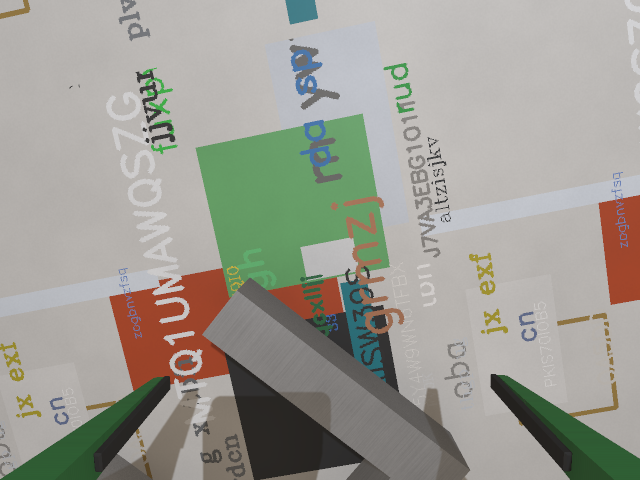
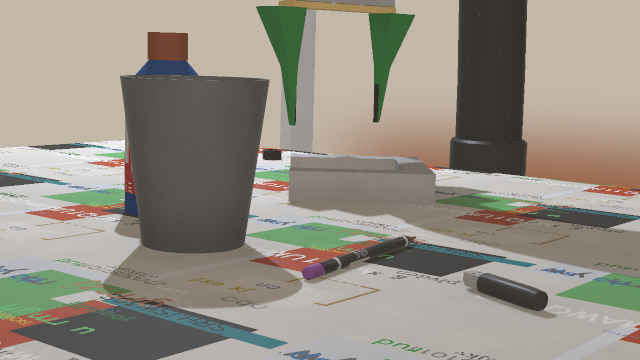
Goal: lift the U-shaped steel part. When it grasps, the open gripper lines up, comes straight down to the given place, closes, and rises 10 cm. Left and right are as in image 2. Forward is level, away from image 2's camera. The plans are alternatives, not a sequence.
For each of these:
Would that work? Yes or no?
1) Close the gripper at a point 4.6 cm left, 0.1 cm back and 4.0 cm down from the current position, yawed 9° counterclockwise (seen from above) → No
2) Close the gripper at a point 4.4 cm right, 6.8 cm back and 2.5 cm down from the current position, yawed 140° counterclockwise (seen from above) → No
